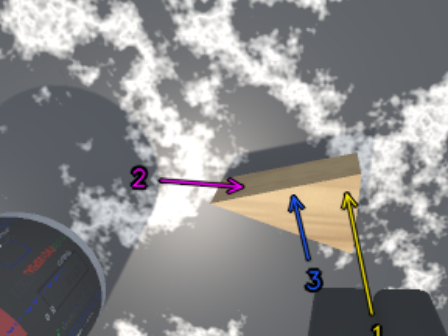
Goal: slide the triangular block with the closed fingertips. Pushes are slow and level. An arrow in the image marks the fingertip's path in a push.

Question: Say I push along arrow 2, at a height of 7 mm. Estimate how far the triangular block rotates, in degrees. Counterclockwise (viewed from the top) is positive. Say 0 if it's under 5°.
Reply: 0
